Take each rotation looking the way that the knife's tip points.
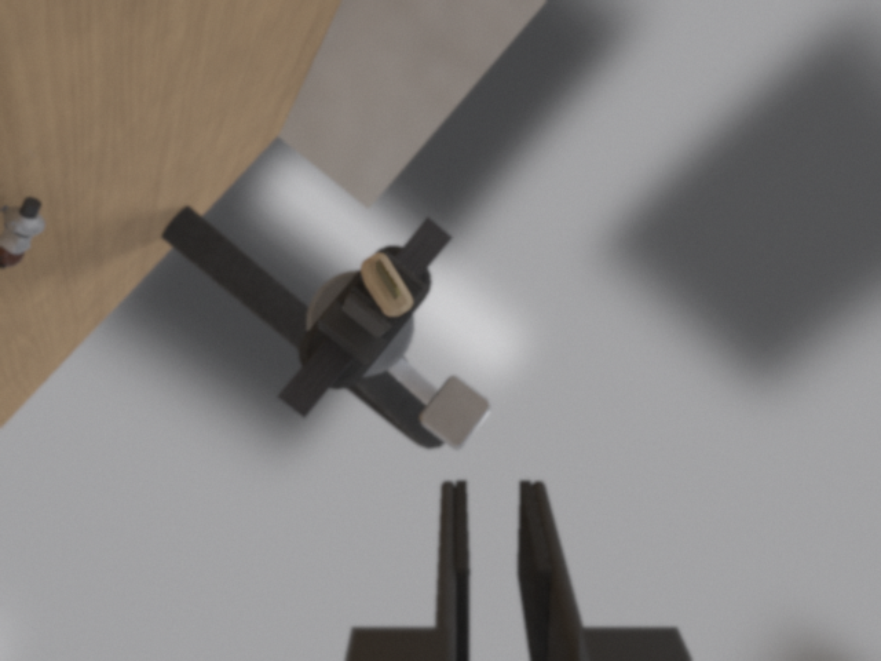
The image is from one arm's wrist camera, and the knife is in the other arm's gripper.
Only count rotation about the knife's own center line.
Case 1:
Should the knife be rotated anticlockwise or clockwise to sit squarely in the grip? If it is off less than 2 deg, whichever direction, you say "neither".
clockwise
